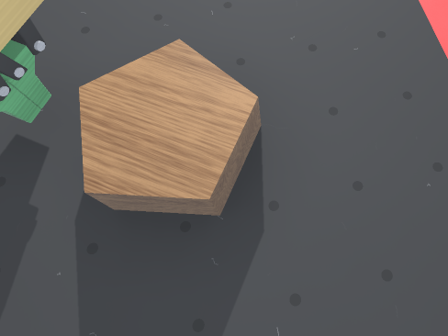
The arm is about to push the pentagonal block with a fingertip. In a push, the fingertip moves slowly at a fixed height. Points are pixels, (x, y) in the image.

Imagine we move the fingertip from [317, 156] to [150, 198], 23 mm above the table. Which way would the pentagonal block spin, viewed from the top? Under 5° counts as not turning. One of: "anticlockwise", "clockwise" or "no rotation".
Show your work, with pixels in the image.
In the image, it goes mostly left.
The center of mass is at [171, 132]. Projected to the push's height, it's at [167, 125].
The push's line passes below the center of mass.
Pushing left, below the center of mass, turns it clockwise.
Answer: clockwise
